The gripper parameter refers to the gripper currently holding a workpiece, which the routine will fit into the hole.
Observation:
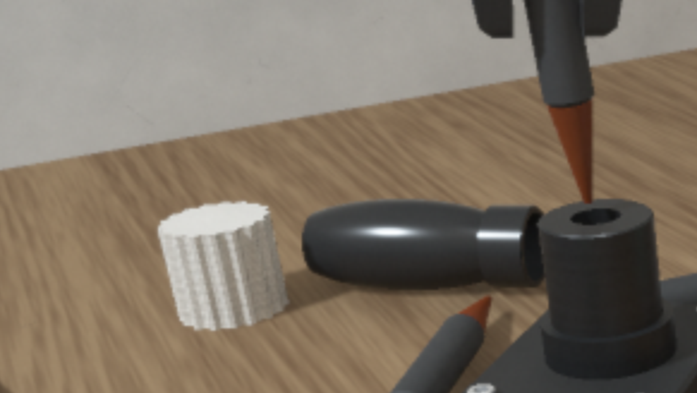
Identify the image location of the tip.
(588, 202)

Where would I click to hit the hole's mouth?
(595, 216)

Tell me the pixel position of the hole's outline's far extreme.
(594, 208)

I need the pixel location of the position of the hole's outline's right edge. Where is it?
(621, 214)

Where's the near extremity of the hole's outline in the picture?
(596, 224)

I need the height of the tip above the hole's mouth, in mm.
2.3 mm

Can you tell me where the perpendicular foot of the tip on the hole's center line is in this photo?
(594, 204)

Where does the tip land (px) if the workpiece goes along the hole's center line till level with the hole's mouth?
(590, 214)

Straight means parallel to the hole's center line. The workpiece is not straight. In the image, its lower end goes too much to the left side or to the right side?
right

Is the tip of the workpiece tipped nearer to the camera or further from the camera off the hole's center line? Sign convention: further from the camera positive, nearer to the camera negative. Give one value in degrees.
-1.2
